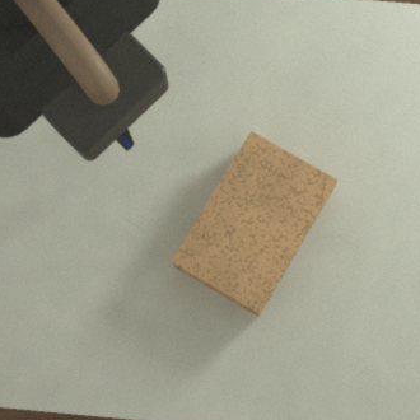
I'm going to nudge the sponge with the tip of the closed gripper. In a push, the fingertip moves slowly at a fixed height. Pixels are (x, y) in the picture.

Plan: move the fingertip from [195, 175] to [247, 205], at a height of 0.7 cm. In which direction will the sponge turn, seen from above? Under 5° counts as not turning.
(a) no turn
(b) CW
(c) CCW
b

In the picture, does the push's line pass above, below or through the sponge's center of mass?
Above it

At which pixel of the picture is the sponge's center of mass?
[255, 224]

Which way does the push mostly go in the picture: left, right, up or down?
right
